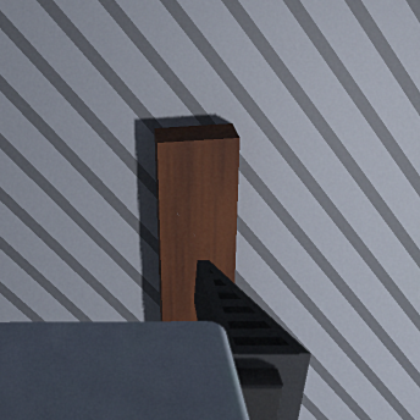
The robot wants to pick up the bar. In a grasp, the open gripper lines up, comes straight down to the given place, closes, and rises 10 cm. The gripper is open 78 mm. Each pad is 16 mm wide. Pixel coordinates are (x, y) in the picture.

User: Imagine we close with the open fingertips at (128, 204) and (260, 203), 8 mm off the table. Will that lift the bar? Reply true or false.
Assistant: true
